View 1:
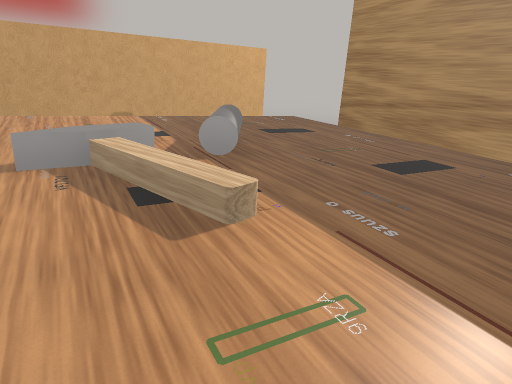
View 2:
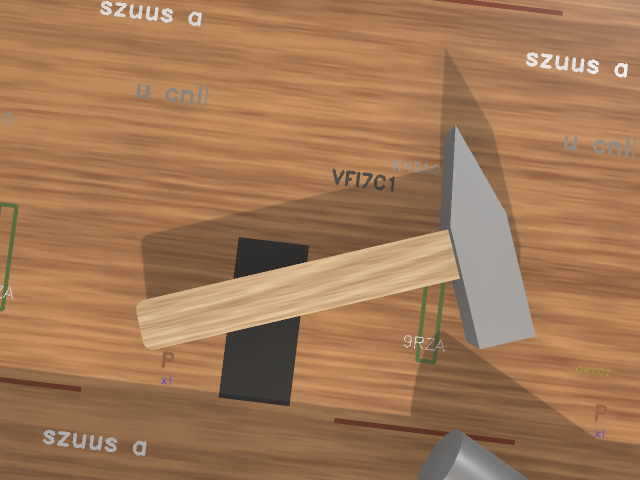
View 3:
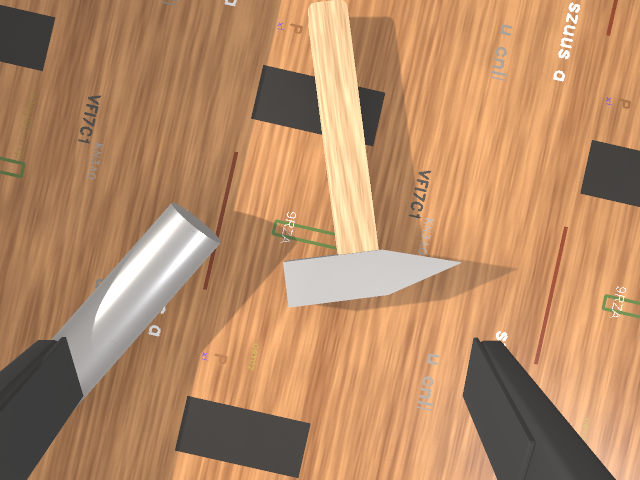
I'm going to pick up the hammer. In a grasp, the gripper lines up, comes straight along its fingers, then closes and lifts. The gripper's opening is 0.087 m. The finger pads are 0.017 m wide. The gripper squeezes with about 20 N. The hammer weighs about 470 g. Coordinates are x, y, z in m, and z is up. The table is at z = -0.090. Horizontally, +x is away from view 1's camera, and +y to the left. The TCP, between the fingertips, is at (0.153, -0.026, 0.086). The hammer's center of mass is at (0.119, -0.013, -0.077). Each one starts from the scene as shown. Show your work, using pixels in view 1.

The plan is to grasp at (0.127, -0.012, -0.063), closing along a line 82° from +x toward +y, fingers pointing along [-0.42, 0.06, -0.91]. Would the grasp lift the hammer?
Open fingertips: (56, 122) and (157, 130)
Their height above the table: 0.027 m
Way in: clear.
The fingers overlap it by 0.003 m from their tips.
They meet a corner or a slope.
That's too steep for friction to hold.
Answer: No.

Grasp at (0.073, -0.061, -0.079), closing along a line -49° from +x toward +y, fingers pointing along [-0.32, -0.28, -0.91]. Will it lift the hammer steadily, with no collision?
Open fingertips: (78, 173) and (202, 157)
Their height above the table: 0.011 m
Way in: clear.
The fingers overlap it by 0.013 m from their tips.
Width at the pads: 0.025 m
Once gripped, the pads press on it about 5° from head-on.
Weight: about 470 g
Center of mass: (105, 145)
That's more twist than the pads can resist.
Answer: No
